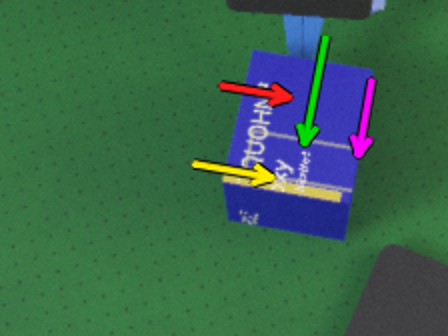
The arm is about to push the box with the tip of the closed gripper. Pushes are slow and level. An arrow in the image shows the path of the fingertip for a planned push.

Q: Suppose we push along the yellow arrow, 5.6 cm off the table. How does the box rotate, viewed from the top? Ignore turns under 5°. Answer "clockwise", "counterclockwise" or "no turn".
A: counterclockwise
